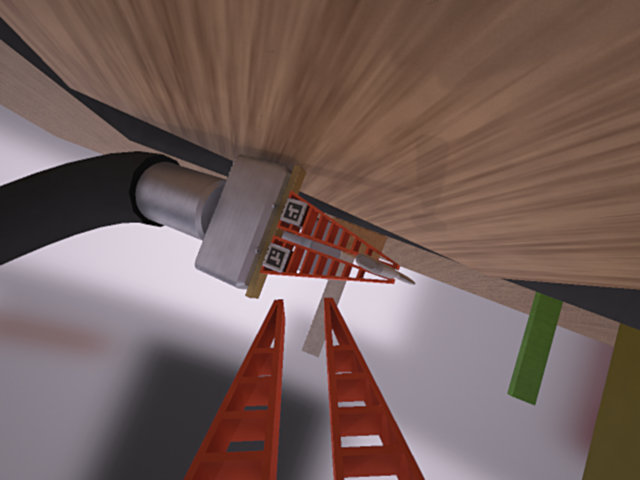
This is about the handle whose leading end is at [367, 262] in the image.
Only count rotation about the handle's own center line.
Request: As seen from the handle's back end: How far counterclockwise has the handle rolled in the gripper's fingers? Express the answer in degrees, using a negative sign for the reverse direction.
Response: +8
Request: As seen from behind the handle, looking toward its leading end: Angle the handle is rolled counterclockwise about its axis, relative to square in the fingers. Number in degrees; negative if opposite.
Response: +8
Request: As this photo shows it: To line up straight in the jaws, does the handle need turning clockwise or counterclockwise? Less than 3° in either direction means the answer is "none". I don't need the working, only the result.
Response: Counterclockwise
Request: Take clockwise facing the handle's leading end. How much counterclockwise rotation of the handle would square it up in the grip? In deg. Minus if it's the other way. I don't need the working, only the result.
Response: +8
